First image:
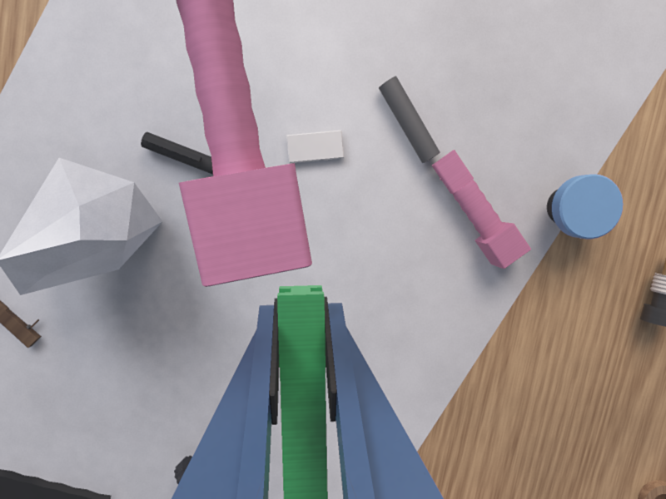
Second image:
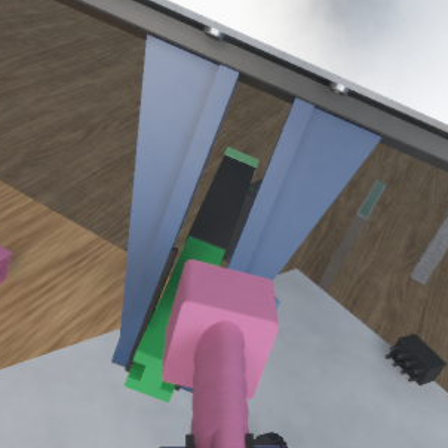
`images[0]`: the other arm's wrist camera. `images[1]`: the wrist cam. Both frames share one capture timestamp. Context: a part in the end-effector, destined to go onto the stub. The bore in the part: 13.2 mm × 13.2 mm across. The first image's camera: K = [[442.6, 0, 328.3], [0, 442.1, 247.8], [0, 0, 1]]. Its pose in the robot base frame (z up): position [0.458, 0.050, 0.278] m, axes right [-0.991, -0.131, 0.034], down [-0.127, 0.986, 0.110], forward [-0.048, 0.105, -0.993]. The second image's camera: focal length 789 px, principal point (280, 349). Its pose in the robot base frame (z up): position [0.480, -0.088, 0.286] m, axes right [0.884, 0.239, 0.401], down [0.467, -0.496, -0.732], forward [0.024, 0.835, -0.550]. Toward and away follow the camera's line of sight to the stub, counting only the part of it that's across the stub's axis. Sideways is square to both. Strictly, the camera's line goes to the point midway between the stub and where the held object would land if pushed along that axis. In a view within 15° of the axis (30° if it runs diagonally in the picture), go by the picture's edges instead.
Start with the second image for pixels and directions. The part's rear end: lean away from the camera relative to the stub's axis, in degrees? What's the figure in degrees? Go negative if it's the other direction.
-5
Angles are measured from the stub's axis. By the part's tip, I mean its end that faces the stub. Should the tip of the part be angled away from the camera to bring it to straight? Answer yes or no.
no
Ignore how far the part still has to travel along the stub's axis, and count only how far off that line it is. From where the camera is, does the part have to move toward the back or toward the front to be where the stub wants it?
back
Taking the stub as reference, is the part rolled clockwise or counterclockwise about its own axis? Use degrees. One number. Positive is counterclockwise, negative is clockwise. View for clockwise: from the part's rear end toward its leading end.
4
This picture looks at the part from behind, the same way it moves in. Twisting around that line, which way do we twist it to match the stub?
Clockwise.
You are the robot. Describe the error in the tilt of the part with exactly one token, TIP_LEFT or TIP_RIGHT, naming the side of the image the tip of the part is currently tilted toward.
TIP_LEFT
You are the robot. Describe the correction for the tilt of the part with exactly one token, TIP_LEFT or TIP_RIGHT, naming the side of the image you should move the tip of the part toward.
TIP_RIGHT
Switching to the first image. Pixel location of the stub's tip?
(300, 290)
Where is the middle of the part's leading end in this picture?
(258, 265)
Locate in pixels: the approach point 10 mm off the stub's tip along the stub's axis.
(299, 256)
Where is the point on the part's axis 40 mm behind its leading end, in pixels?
(217, 59)
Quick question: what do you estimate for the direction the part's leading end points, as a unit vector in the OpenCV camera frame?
[0.16, 0.97, 0.20]
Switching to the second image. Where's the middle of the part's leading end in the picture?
(219, 307)
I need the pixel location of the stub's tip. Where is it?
(153, 377)
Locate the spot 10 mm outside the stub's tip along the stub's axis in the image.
(143, 400)
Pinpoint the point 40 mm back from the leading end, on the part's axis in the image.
(219, 414)
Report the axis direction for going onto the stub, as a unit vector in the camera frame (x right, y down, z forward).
[0.11, -0.56, 0.82]
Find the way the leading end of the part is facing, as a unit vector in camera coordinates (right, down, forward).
[-0.07, -0.54, 0.84]
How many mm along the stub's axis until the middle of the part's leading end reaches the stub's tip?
13.1 mm
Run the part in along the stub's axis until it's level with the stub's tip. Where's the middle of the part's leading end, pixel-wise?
(228, 279)
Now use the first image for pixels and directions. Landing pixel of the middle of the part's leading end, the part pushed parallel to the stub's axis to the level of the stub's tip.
(261, 327)
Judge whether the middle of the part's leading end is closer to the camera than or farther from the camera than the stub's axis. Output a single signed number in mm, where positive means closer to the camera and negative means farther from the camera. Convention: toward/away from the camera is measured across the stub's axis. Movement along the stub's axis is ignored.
36.5
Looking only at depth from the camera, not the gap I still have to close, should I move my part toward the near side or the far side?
Toward the far side.
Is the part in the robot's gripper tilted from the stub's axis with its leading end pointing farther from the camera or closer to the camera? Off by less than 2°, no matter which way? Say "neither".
farther
